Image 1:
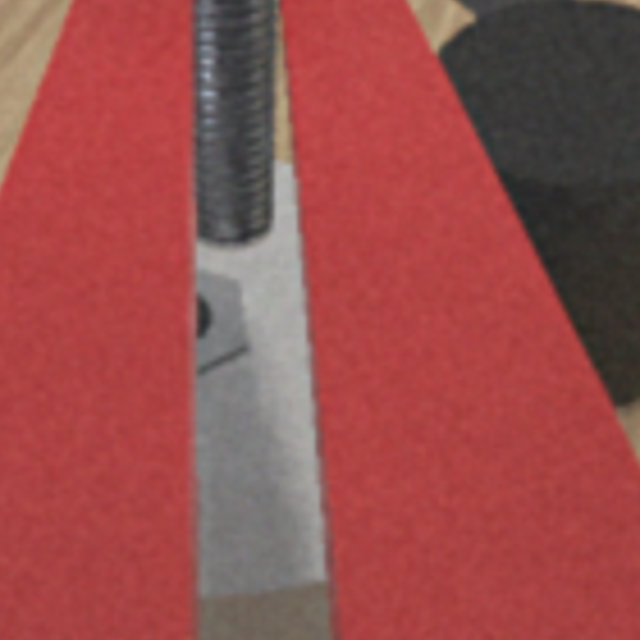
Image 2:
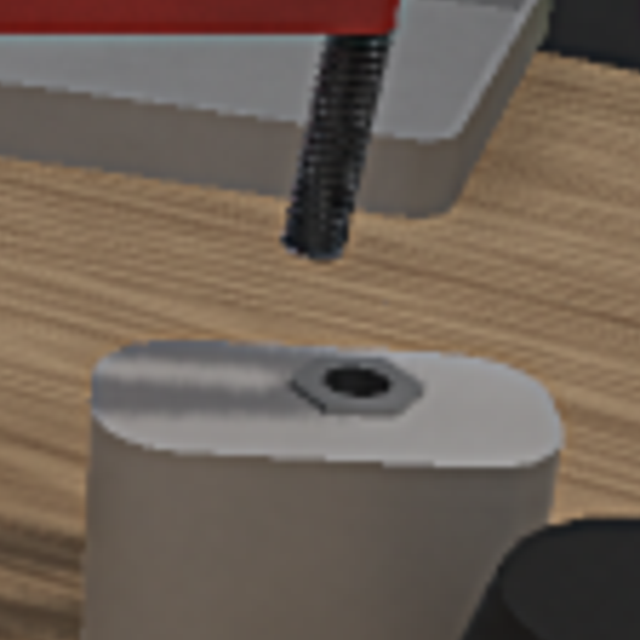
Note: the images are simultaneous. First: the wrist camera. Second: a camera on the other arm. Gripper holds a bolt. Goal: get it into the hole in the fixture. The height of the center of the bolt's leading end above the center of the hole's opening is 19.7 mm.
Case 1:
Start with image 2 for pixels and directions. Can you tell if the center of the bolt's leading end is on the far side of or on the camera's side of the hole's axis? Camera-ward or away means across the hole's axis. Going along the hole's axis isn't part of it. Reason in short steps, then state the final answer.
Image 2: bottom at (311,248), hole at (356,381)
Image 1: bottom at (229,226), hole at (167,317)
Let g be the gap along the axis, d the offset away from image 2's camera, and s the offset to the right in image 2
s ≈ -6.9 mm
In image 2 it looks 15.1 mm out along the axis: 0.91 g + 0.41 d + 0.01 s = 15.1
In image 1 it looks 6.0 mm across the axis (right is positive): -0.99 d + 0.11 s = 6.0
Solving: g = 19.7 mm, d = -6.8 mm
So: camera's side
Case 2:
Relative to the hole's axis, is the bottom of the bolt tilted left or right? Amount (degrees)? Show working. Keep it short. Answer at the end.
Bottom at (311,248)
20 mm back along its center line: (346,92)
If it were straight, that would be at (323,86)
The difference has a component of 23.0 px right
At about 8.7 px/mm, that's 23.0 / 8.7 = 2.6 mm
Its top leans asin(2.6 / 20) = 7° that way, so its bottom points left
So: left, 7°
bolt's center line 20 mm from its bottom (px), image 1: (229,32)
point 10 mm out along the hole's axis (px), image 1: (161,248)
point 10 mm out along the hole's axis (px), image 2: (363,307)
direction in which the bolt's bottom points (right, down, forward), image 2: [-0.14, 0.82, 0.56]
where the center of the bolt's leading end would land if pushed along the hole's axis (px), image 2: (299,399)
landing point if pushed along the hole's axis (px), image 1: (235,368)
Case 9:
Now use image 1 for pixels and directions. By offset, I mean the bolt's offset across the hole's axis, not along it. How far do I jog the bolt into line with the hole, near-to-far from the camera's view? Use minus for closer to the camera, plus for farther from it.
+7.4 mm
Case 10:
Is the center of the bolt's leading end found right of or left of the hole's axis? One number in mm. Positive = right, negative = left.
6.2
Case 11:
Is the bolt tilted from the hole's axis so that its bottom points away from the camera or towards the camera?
towards
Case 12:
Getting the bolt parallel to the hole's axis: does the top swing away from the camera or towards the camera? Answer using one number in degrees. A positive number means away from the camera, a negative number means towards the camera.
-7
